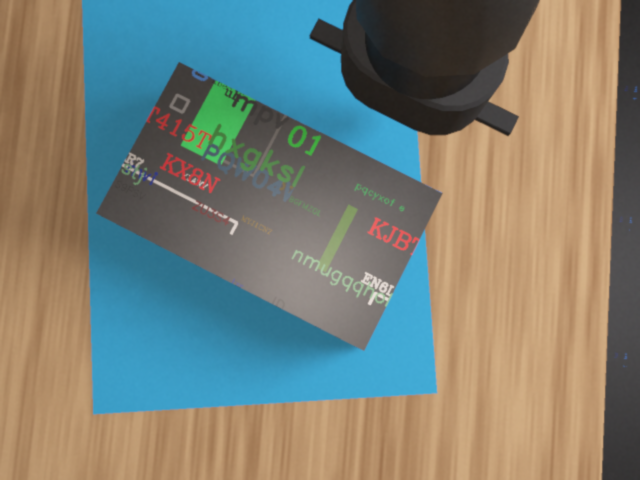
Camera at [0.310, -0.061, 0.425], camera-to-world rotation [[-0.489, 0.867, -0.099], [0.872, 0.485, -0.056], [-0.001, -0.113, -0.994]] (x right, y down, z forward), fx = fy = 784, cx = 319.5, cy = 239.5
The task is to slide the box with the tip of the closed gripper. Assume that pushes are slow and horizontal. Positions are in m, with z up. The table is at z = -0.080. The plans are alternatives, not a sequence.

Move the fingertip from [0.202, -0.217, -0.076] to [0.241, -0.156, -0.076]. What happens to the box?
It slides, and turns counterclockwise by about 10° (seen from above).

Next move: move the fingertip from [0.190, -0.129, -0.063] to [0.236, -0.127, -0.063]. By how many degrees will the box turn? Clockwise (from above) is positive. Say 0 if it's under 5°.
0

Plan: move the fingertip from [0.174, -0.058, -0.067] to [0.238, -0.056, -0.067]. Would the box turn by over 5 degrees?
Yes.

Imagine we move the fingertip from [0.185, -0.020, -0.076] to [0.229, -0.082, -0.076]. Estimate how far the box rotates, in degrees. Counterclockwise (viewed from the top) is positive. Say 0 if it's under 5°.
-11
